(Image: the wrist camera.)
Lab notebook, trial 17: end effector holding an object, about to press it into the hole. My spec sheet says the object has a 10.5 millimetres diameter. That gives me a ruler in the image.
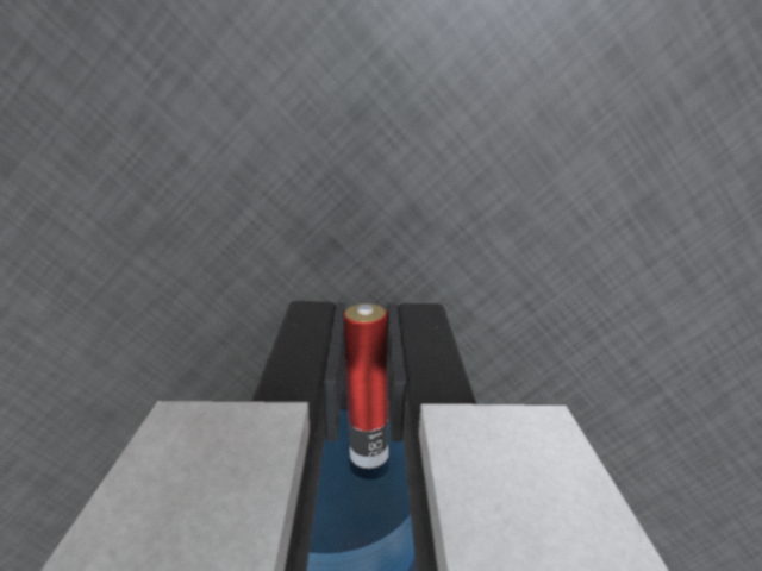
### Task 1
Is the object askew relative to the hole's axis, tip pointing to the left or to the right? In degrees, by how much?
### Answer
2° right
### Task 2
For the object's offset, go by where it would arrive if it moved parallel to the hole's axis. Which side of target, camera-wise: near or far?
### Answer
Near.
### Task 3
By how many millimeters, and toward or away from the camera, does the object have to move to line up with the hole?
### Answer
5 mm away from the camera.
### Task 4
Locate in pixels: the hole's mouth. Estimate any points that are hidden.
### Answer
[369, 463]
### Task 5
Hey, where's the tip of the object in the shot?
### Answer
[369, 454]
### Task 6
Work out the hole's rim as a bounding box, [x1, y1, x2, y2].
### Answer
[348, 448, 390, 479]
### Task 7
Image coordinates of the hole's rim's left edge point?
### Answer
[348, 462]
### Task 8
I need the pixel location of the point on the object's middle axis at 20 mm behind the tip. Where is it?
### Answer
[367, 395]
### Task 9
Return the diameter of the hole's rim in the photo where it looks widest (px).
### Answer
42
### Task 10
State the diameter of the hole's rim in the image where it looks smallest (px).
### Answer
32
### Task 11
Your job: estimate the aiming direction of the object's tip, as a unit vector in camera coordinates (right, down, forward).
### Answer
[0.01, 0.92, 0.39]
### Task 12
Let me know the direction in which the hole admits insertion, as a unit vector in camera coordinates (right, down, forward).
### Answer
[-0.03, 0.92, 0.40]
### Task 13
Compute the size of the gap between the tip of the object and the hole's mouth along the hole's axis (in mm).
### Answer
8
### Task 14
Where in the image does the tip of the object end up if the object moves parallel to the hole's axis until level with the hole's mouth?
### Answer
[368, 476]
